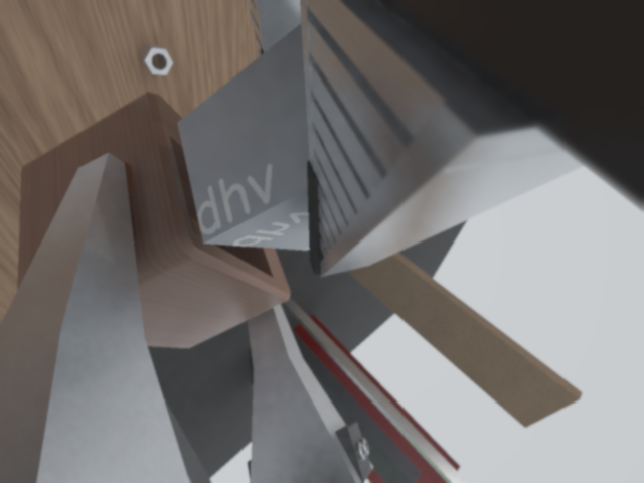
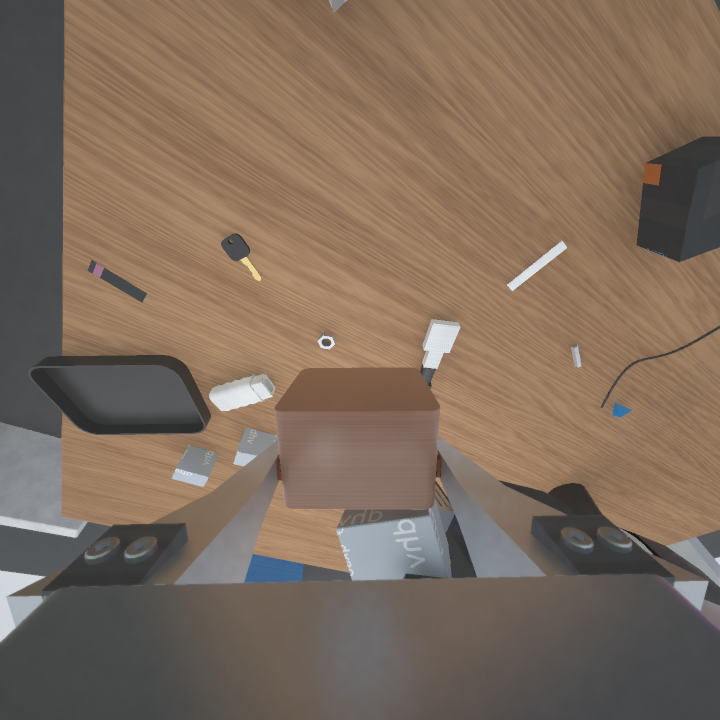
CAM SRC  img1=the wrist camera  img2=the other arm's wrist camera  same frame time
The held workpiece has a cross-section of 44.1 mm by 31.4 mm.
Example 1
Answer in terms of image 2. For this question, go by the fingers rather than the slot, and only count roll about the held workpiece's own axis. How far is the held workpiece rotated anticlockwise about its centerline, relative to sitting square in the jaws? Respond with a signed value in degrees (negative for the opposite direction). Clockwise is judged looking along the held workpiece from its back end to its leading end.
+22
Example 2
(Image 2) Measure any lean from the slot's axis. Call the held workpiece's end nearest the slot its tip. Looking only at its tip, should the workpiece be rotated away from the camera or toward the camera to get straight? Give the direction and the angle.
Toward the camera, 11°
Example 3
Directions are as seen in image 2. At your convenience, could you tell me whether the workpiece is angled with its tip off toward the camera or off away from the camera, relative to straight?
Away
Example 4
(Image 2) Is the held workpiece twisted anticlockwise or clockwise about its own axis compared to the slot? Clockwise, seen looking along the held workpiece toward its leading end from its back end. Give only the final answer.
anticlockwise
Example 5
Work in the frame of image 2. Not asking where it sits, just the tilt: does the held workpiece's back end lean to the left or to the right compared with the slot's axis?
right
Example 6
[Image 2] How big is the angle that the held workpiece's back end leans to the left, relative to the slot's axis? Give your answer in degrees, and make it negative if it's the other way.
-17
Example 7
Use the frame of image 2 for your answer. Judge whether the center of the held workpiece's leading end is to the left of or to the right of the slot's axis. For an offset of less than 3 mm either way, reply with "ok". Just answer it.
right
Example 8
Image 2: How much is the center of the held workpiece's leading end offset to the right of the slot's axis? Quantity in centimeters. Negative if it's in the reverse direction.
+0.7
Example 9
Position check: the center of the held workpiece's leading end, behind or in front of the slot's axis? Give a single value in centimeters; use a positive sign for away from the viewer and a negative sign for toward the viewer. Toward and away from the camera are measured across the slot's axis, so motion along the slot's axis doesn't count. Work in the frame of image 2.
-0.3
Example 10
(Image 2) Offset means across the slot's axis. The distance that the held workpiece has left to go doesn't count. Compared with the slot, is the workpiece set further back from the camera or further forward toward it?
Further forward
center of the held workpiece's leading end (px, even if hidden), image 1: (252, 197)
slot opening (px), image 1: (228, 215)
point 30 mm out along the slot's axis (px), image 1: (311, 171)
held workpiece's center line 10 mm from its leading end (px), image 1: (278, 182)
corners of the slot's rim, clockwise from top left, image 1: (169, 135), (248, 206), (273, 277), (193, 232)
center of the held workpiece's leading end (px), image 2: (385, 501)
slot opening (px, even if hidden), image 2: (372, 477)
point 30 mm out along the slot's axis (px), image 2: (372, 526)
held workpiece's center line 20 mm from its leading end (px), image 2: (396, 538)
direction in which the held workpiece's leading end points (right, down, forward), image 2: [-0.29, -0.96, -0.05]
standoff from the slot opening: 1.1 cm
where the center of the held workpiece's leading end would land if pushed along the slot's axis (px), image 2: (385, 482)
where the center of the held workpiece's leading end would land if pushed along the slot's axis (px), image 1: (218, 215)
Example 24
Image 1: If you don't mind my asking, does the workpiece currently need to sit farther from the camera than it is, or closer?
farther
